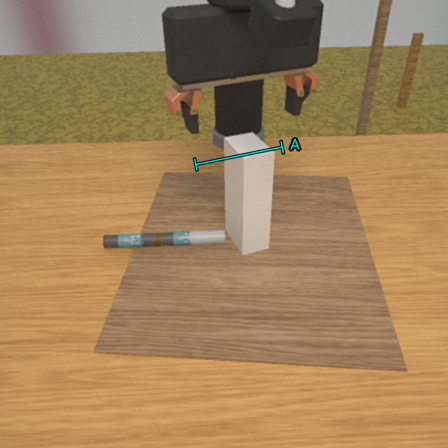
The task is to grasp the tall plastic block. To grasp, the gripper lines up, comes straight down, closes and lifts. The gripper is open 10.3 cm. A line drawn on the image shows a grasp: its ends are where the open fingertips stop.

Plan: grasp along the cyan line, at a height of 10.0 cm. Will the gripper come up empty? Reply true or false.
false
